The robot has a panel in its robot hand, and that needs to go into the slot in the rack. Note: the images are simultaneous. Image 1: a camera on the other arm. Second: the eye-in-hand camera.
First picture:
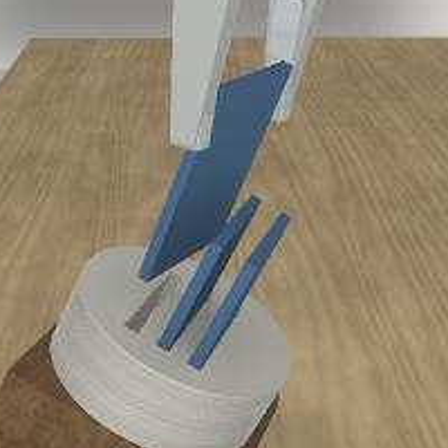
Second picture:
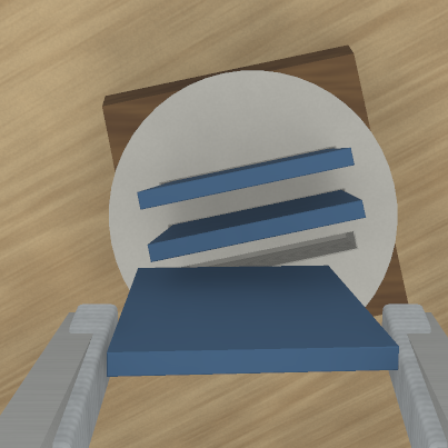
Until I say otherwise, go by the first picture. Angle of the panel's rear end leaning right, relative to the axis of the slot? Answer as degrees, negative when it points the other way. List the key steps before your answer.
Leading end at (180,256)
50 mm back along its center line: (233,126)
If it were straight, that would be at (246,128)
The difference has a component of 12.8 px left
At about 3.25 px/mm, that's 12.8 / 3.25 = 3.9 mm
Its rear end leans asin(3.9 / 50) = 4° that way, so its leading end points right
Answer: -4
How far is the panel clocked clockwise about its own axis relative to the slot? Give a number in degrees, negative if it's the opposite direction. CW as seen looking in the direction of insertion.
12
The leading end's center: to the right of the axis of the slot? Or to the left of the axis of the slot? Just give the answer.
Right
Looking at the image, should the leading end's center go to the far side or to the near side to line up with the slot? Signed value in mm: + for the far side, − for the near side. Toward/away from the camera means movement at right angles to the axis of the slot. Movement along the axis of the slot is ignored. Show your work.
Leading end at (180,256), slot at (156,299)
Gap along the axis ≈ 14.1 mm
Pushed straight in, it lands at (163,289)
Its miss has a component of 12.3 px to the far side
Scale that way ≈ 1.45 px/mm
Offset = 12.3 / 1.45 = 8.5 mm
Answer: -8.5
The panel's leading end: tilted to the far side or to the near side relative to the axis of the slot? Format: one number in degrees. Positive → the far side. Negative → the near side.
4
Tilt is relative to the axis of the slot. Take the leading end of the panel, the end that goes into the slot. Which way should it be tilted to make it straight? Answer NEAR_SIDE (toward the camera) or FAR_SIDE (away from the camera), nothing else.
NEAR_SIDE
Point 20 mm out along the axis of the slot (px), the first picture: (180,252)
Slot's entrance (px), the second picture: (267,258)
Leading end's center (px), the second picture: (234,274)
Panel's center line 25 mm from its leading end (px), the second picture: (239,298)
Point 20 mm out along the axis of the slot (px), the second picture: (267,269)
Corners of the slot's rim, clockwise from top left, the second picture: (177,268), (353,231), (357,248), (180,285)
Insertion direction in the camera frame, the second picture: [0.02, 0.05, 1.00]
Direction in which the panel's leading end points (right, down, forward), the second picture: [-0.07, 0.00, 1.00]
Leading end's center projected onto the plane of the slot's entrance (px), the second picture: (236,265)
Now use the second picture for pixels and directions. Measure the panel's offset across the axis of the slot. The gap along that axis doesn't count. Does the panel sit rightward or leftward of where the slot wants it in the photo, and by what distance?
Leftward, 8.3 mm
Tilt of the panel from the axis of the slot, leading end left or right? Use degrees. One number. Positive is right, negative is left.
-5
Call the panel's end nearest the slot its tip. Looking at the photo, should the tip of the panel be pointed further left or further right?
It should be pointed further right.
